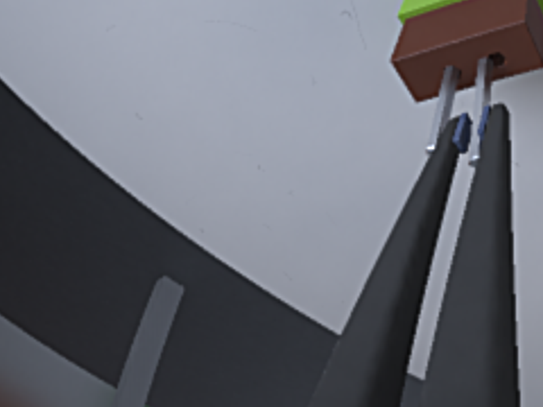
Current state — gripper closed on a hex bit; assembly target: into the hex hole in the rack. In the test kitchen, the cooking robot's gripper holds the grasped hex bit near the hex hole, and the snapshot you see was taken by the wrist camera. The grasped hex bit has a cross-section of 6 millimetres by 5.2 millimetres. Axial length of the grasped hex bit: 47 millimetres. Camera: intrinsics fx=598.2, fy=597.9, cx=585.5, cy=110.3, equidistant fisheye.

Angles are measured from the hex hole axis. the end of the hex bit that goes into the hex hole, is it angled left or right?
left

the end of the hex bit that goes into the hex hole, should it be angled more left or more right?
right

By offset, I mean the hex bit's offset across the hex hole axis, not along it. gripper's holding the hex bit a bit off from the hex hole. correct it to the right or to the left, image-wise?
to the right

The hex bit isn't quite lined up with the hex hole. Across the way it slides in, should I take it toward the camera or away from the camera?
toward

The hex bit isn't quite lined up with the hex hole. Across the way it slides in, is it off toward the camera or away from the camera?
away

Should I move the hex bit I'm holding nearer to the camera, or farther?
I should move it nearer.
